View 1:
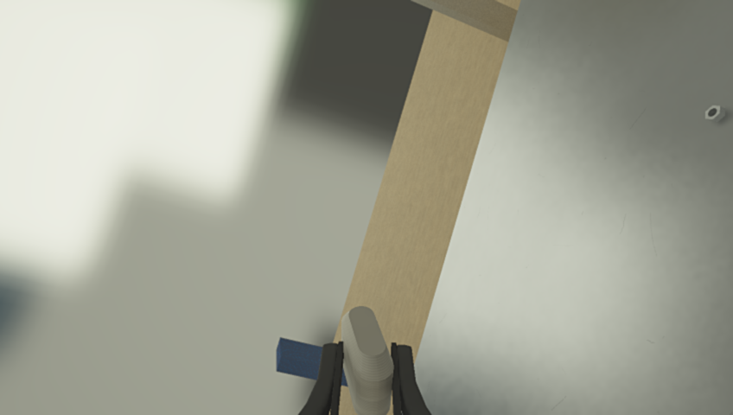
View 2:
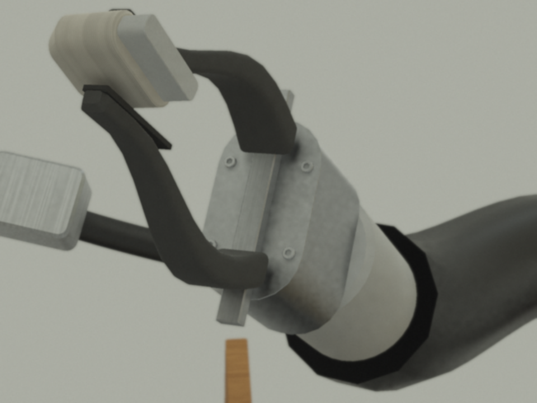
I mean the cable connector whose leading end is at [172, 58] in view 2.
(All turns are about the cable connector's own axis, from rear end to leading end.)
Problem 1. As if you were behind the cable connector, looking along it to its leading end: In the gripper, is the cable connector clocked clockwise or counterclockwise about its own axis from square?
Counterclockwise
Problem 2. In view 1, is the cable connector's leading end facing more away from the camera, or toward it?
Away
